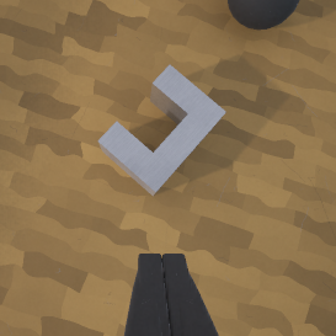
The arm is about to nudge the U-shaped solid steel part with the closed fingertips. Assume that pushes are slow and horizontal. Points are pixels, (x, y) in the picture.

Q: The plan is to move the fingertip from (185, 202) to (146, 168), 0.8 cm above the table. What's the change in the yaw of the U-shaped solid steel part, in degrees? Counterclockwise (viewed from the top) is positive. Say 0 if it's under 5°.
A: -27
